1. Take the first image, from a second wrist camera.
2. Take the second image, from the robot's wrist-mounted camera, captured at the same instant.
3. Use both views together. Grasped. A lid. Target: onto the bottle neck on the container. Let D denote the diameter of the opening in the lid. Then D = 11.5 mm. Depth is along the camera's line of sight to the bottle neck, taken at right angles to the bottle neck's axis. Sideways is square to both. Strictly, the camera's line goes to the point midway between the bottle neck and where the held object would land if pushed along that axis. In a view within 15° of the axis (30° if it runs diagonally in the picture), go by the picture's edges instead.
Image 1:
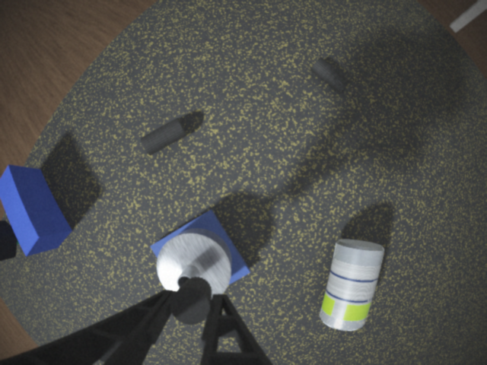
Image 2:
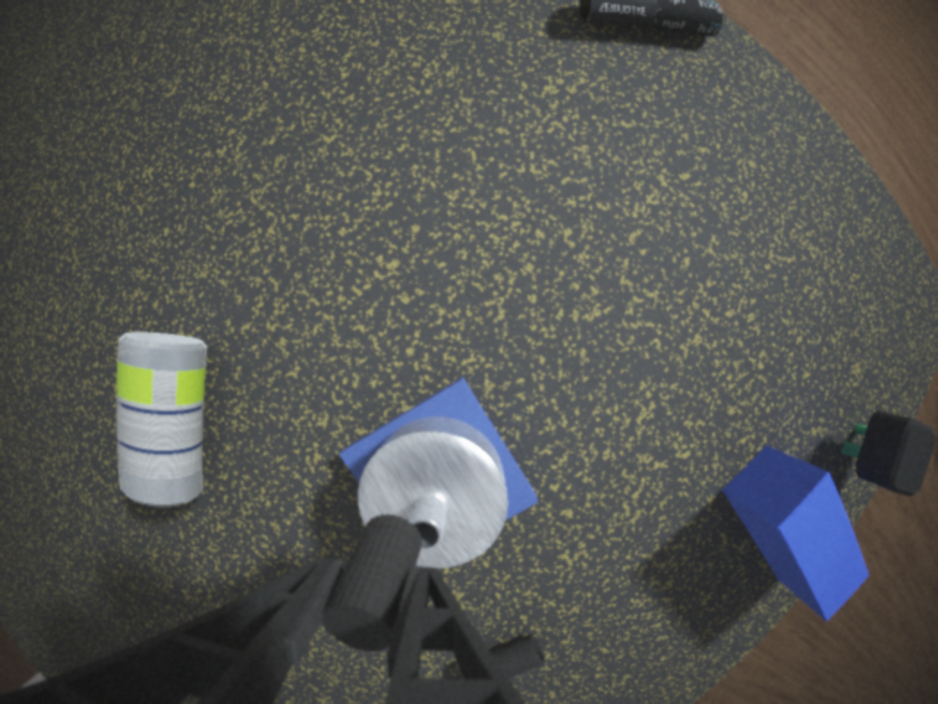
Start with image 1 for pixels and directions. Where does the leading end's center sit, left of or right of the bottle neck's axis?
right
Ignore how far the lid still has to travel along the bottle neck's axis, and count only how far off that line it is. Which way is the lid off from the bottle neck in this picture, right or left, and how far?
Right, 7.3 mm
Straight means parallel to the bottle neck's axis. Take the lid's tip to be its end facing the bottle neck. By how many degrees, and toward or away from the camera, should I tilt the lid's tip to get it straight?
13 degrees, toward the camera.
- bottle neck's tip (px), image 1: (185, 283)
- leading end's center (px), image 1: (196, 291)
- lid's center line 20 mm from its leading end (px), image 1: (192, 299)
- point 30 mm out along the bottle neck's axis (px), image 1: (170, 308)
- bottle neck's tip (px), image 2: (423, 535)
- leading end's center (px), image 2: (393, 537)
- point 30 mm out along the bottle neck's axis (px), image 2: (407, 597)
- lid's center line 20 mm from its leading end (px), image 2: (372, 591)
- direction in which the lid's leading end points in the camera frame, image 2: [0.10, -0.27, 0.96]
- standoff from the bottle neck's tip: 0.0056 m
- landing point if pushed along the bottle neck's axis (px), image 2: (396, 528)
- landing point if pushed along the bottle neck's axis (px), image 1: (198, 287)
